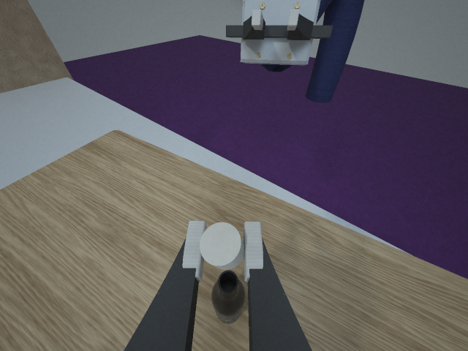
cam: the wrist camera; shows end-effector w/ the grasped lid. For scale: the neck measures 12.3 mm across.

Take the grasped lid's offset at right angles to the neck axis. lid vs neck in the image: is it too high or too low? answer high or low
high

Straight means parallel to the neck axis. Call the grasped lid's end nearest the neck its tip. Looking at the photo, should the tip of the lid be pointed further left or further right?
It should be pointed further left.

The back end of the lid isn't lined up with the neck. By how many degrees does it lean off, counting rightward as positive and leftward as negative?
-10°

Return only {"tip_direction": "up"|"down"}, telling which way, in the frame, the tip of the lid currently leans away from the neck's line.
{"tip_direction": "up"}

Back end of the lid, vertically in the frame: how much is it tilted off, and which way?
11°, down

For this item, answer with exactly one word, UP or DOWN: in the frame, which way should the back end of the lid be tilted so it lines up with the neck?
UP
